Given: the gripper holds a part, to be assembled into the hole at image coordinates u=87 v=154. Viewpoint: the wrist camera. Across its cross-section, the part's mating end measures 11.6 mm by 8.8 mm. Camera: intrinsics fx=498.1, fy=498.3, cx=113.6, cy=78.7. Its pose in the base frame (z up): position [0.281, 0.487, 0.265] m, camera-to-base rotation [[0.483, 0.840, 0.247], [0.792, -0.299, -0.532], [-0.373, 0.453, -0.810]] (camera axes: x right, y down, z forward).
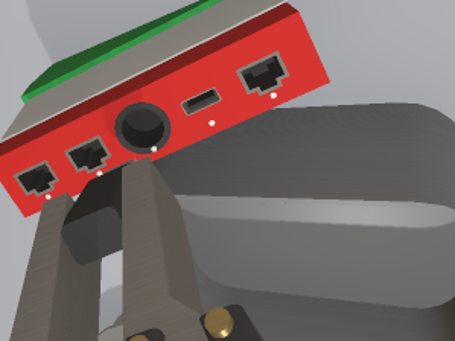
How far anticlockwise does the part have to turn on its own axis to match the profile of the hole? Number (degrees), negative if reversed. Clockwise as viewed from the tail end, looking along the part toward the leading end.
0
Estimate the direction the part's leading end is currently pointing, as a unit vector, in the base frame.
[0.19, -0.33, -0.92]
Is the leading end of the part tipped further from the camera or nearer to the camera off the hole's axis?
further
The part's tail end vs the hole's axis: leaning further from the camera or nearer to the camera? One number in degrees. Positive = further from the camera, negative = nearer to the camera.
-9
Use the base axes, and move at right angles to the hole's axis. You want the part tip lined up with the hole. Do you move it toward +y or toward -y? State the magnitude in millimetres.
10.7 mm -y
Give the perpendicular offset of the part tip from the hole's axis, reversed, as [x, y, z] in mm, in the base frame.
[-8.2, -10.7, 3.8]
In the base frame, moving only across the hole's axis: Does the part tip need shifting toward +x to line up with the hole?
no
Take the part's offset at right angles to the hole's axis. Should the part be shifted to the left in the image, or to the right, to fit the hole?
It should be shifted to the left.
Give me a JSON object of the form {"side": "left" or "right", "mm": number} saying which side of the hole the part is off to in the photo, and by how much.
{"side": "right", "mm": 13.9}
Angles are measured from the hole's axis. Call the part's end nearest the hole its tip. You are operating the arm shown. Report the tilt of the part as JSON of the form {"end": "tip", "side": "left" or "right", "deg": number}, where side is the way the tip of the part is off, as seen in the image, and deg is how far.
{"end": "tip", "side": "right", "deg": 7}
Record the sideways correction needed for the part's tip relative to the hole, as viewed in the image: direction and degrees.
Left, 7°
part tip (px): [124, 172]
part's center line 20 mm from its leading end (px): [114, 195]
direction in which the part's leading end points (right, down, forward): [0.18, -0.16, 0.97]
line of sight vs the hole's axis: 29 degrees
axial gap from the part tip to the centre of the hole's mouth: 9.3 mm
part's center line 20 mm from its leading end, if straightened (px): [120, 205]
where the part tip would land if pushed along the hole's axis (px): [126, 159]
